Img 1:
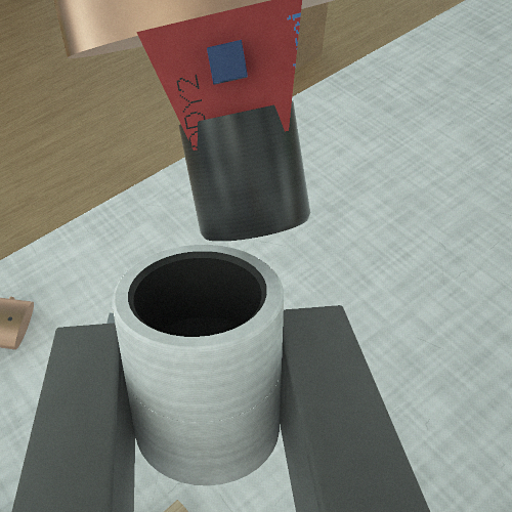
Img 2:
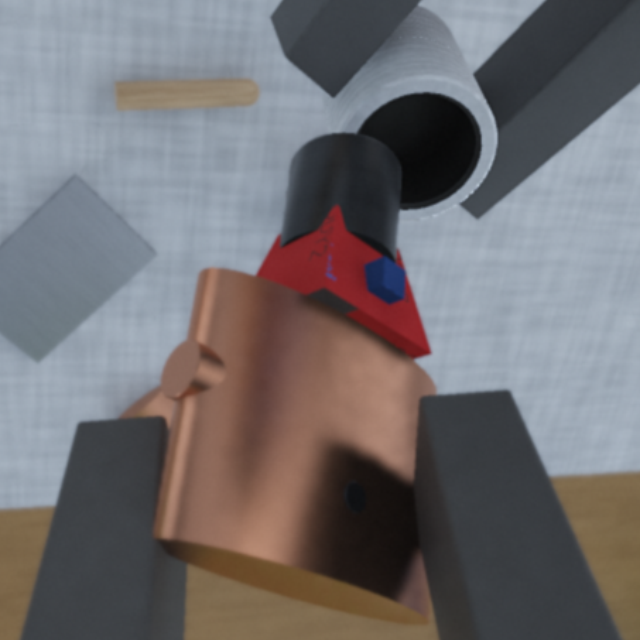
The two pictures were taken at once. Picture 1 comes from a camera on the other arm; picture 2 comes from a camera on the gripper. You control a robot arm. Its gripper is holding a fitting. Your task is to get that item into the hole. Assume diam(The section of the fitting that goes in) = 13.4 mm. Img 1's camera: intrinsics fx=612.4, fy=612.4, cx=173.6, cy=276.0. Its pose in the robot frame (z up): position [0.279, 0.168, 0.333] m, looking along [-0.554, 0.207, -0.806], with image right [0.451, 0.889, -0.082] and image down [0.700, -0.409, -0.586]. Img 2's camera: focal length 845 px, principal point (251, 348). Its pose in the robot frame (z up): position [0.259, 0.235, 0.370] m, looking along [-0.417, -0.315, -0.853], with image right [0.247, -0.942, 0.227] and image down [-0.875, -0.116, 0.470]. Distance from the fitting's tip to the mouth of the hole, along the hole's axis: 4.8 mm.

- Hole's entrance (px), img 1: (196, 290)
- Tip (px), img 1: (255, 226)
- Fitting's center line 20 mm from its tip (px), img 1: (225, 56)
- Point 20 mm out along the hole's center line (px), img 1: (185, 131)
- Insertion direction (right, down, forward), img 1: [0.08, 0.80, 0.59]
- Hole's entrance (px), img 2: (415, 154)
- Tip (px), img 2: (345, 168)
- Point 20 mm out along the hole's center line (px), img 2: (446, 246)
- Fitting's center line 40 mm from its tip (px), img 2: (313, 486)
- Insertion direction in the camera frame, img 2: [-0.02, -0.67, 0.74]
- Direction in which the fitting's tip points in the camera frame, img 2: [0.13, -0.89, 0.44]
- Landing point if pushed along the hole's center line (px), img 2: (341, 148)
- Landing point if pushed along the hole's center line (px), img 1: (255, 259)

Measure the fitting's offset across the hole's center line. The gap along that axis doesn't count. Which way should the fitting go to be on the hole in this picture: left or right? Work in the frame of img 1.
left

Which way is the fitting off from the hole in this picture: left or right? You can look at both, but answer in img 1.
right

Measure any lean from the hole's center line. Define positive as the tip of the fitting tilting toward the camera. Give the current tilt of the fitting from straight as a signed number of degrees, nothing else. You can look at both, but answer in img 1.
21

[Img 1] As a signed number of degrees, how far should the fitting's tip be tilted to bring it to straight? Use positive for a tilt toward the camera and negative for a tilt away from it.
-21°

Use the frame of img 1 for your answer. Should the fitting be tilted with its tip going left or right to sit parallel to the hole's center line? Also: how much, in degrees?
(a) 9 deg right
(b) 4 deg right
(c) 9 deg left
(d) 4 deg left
c

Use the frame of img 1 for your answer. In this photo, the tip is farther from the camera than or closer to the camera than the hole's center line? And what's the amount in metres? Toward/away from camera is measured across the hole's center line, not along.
Farther, 0.006 m

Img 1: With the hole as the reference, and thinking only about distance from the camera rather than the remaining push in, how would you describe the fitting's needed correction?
Closer to the camera
